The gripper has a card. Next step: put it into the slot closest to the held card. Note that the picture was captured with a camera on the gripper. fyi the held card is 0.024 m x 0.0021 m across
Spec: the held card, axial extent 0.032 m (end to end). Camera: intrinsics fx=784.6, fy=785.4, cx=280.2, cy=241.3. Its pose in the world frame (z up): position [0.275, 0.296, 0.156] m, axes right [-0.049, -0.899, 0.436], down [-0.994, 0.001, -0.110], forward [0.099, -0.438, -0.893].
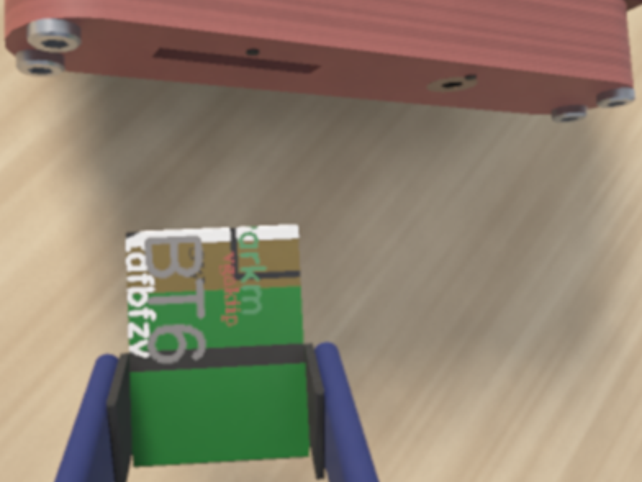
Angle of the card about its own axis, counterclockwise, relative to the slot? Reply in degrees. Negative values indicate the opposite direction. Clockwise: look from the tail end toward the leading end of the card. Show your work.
Across its leading end, its midline runs from [126, 233] to [297, 225]
Matched to the slot, that would run from [128, 228] to [288, 229]
So it's rolled about 23° counterclockwise
Answer: 23
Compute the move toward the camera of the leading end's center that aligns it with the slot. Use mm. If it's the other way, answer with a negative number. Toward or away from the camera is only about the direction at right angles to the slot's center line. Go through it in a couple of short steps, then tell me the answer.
Leading end at [212, 229], slot at [239, 61]
Gap along the axis ≈ 25.8 mm
Pushed straight in, it lands at [205, 51]
Its miss has a component of 11.3 px toward the camera
Scale that way ≈ 2.28 px/mm
Offset = 11.3 / 2.28 = 5.0 mm
Answer: -5.0
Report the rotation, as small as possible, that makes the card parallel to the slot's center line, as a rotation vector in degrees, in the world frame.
[0, 0, 0]
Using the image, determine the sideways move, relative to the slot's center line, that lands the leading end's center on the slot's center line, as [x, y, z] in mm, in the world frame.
[0.0, -6.5, -2.7]
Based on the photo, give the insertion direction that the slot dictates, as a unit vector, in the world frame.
[1.00, 0.00, 0.00]
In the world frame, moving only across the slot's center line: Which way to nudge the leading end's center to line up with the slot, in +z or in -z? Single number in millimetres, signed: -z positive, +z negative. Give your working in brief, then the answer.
Move right ≈ 5.0 mm, along [0.00, -0.92, 0.38]
Move away from the camera ≈ 5.0 mm, along [0.00, -0.38, -0.92]
z: 5.0 × 0.38 + 5.0 × -0.92 = -2.7 mm
Answer: 2.7
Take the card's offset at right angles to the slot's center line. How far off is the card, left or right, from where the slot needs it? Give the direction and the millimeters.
5.0 mm left
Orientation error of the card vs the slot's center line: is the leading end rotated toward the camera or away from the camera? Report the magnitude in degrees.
0°
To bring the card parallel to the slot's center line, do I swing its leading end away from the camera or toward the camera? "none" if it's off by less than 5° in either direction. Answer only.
none
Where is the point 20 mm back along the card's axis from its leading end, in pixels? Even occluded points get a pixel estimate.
[218, 372]
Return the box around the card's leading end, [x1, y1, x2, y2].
[125, 224, 297, 233]
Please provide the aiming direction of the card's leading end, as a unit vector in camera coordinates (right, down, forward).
[-0.05, -0.99, 0.10]
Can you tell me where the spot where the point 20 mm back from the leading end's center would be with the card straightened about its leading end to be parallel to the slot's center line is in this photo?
[218, 372]
